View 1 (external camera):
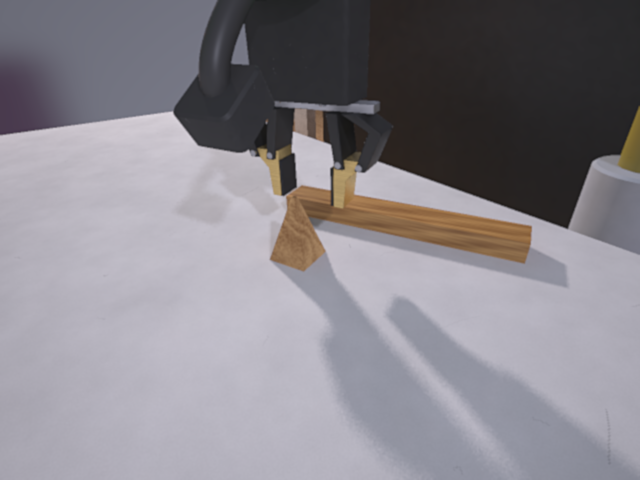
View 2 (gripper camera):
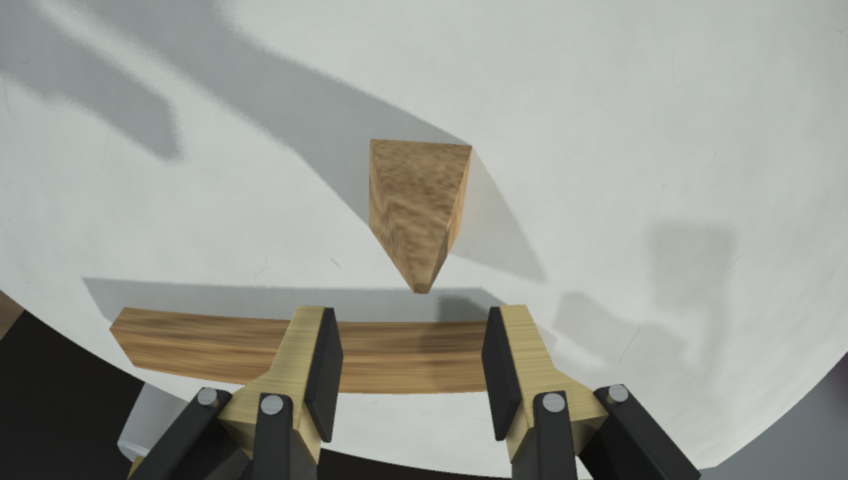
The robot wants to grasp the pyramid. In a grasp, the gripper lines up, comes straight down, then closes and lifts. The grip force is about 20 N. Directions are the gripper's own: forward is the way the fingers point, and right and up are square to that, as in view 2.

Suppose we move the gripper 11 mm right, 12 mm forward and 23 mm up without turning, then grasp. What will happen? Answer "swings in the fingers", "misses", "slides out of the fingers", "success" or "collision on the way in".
success
